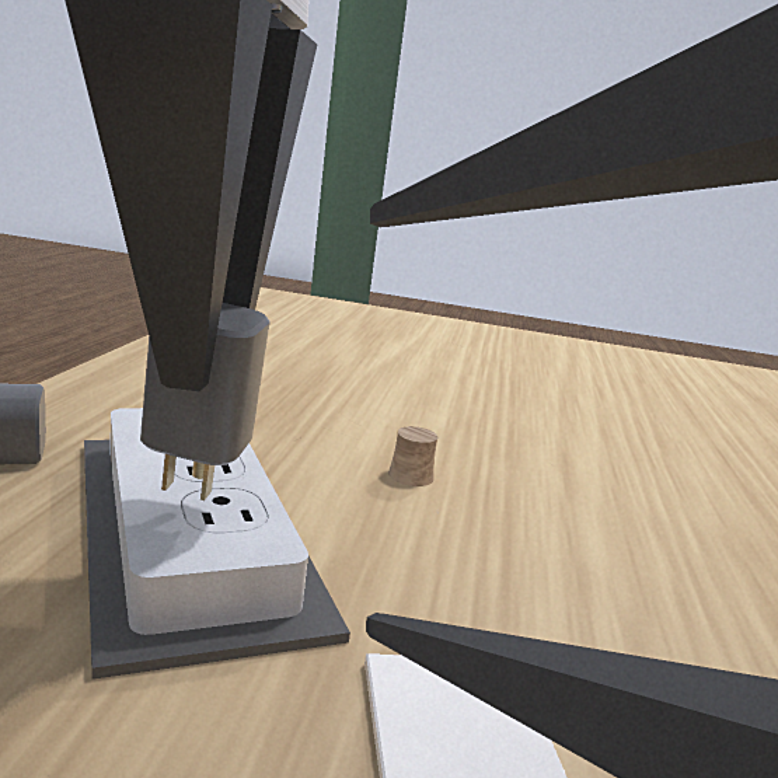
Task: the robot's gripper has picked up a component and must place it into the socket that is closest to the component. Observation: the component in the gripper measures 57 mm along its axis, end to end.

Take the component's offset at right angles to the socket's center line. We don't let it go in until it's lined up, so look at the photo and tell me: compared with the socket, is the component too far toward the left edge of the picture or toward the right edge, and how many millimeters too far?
Toward the left edge, 11 mm
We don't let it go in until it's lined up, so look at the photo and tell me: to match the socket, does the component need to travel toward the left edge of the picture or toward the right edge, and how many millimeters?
Toward the right edge, 11 mm
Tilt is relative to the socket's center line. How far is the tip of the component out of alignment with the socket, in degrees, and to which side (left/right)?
3.6 degrees, left
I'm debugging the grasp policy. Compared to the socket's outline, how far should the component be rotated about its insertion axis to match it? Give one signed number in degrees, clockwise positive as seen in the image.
-29.4°
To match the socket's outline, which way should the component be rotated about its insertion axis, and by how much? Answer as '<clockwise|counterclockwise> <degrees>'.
counterclockwise 29.4
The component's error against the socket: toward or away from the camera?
Toward
